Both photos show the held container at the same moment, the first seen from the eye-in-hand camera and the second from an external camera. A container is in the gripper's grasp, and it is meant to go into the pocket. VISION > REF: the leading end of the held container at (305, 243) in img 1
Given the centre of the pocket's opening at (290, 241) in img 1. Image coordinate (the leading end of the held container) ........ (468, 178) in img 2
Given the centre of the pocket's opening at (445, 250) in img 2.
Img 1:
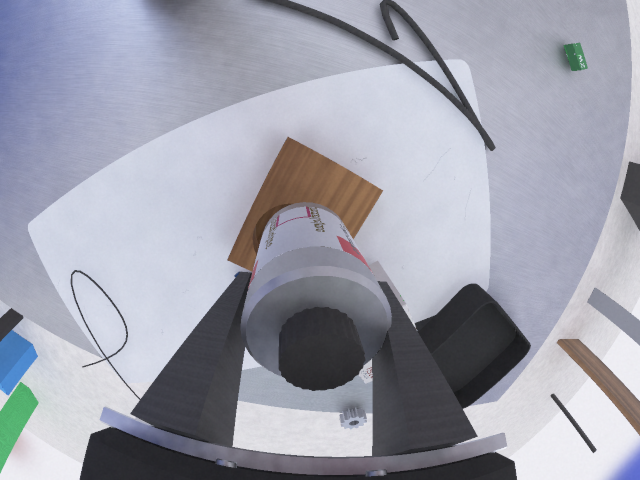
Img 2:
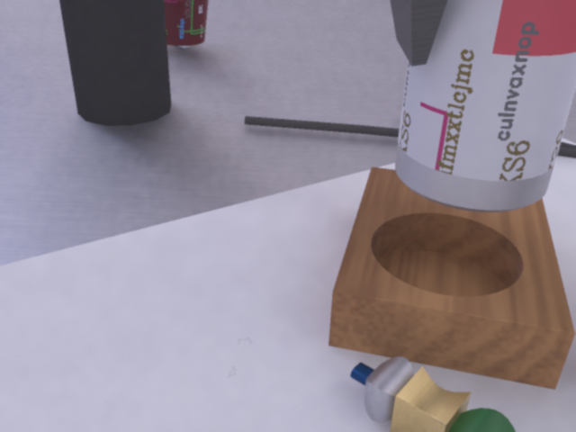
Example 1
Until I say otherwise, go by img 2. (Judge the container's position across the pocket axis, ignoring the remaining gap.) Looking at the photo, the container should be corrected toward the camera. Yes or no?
Yes

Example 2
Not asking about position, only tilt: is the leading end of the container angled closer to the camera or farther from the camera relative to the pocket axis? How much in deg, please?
0°
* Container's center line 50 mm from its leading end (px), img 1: (311, 289)
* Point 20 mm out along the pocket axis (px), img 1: (290, 253)
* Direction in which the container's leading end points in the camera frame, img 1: [-0.10, -0.37, 0.93]
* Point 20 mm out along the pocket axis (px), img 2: (455, 199)
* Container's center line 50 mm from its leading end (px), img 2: (498, 27)
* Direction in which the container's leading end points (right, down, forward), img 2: [-0.02, 0.86, 0.51]
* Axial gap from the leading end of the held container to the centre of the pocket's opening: 23.2 mm
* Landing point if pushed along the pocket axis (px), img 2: (456, 236)
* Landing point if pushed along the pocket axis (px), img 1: (303, 230)

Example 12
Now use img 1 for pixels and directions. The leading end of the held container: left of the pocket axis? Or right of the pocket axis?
Right

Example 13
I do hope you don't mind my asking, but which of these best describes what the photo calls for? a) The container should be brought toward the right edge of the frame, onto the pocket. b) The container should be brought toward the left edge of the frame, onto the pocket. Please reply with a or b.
b
